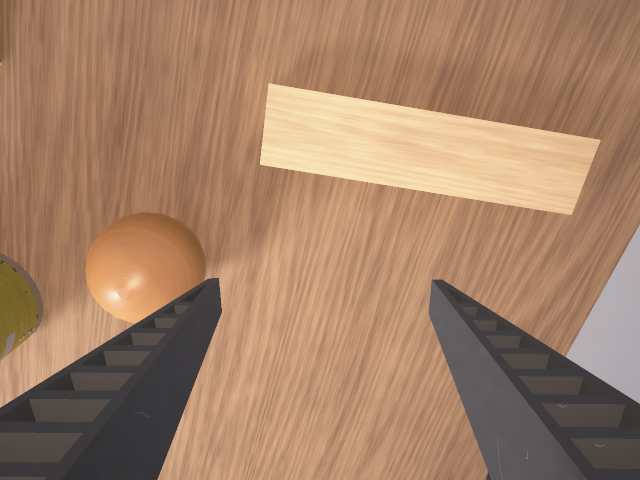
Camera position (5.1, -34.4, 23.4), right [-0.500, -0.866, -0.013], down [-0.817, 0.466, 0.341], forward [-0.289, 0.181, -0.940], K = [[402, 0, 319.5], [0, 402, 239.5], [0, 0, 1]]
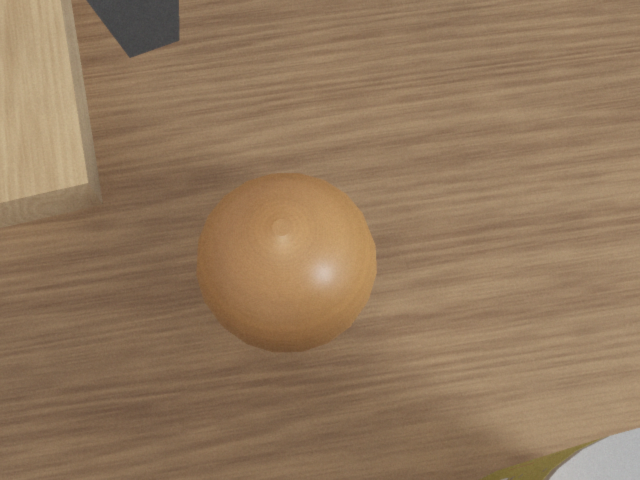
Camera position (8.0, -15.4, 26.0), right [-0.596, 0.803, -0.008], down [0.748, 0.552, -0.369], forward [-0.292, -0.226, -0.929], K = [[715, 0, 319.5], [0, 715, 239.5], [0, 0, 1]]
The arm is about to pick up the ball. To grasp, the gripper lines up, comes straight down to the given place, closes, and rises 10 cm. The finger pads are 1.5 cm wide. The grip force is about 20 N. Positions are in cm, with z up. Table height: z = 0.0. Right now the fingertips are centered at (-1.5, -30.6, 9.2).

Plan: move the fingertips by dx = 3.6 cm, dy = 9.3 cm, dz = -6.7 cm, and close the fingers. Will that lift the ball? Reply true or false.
true

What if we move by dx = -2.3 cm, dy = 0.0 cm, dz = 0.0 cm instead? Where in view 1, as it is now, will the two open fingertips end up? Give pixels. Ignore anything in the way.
(252, 339) and (453, 340)

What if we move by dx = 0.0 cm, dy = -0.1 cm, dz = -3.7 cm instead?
(240, 258) and (412, 259)
